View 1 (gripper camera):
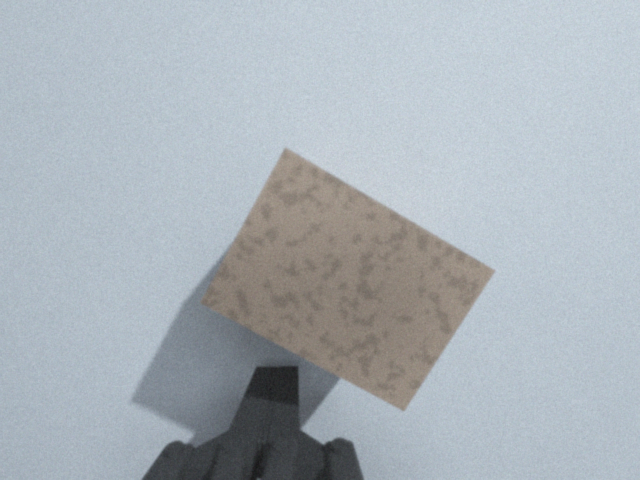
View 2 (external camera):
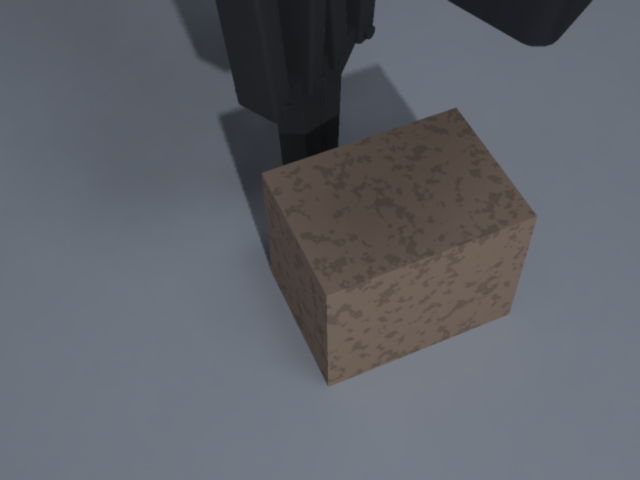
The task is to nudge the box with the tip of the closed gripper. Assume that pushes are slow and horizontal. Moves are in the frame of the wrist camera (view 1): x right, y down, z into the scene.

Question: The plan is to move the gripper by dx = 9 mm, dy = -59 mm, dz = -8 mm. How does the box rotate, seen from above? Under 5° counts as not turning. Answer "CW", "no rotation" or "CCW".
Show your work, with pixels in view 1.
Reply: The push goes from (277, 380) to (298, 233).
In view 1, it goes mostly up.
The center of mass is at (340, 266). Projected to the push's height, it's at (337, 258).
The push's line passes left of the center of mass.
Pushing up, left of the center of mass, turns it clockwise.
Answer: CW

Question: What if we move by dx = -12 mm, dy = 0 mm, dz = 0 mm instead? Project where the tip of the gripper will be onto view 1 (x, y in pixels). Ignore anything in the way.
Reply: (248, 380)
